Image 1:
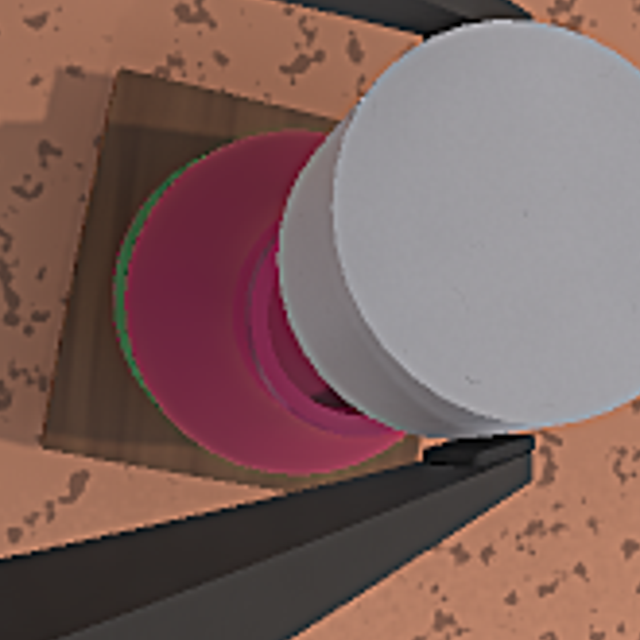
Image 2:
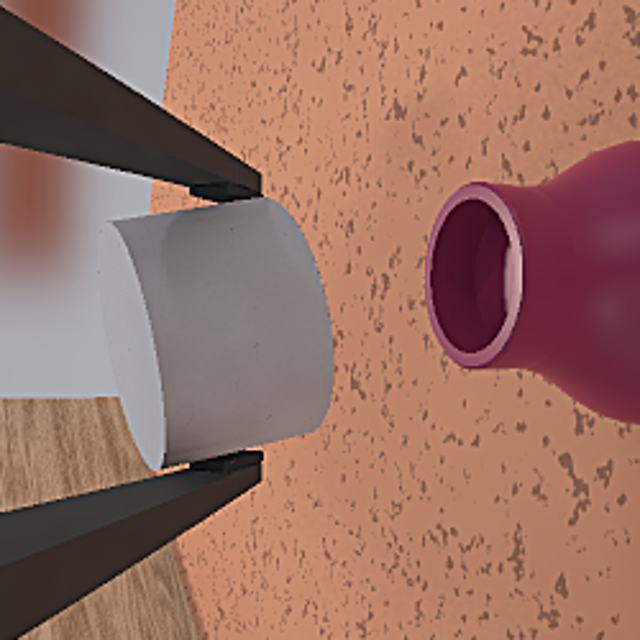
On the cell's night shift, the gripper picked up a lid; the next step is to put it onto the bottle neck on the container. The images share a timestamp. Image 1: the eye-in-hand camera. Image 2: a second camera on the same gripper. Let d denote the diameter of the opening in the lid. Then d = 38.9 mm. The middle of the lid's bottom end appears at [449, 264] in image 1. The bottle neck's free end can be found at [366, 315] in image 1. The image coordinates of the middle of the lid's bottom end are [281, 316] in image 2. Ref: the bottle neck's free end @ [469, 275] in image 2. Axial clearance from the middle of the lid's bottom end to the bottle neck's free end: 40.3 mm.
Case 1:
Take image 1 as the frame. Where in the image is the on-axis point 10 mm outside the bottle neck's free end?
[384, 319]
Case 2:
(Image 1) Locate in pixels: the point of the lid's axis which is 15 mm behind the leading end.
[491, 241]
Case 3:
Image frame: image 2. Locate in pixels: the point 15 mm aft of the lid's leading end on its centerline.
[202, 332]
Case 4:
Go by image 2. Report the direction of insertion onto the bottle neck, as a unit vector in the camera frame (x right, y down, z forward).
[0.96, 0.00, 0.29]
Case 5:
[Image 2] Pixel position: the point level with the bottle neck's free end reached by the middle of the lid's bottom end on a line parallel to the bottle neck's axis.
[470, 317]
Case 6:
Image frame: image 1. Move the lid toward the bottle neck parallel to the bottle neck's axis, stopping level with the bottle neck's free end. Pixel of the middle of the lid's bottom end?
[364, 261]
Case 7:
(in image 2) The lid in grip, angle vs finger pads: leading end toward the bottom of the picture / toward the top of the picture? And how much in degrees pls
11 degrees up
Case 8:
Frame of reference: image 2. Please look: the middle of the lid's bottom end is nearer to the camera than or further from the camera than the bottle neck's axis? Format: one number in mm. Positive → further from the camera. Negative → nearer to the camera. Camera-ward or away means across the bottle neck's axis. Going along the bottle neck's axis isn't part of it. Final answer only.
-0.7
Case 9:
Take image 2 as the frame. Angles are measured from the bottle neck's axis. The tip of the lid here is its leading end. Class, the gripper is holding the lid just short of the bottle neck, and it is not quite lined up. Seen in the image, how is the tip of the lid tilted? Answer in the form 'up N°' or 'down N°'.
up 11°
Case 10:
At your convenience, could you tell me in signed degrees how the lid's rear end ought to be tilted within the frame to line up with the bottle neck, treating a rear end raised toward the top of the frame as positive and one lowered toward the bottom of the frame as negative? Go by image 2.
+11°
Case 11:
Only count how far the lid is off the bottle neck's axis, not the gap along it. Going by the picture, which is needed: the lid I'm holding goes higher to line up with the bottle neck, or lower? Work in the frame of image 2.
higher
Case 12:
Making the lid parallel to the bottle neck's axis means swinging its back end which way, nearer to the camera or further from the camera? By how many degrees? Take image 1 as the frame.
1 degree further
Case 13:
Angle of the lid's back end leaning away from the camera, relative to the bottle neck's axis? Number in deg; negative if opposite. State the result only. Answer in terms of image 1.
-1
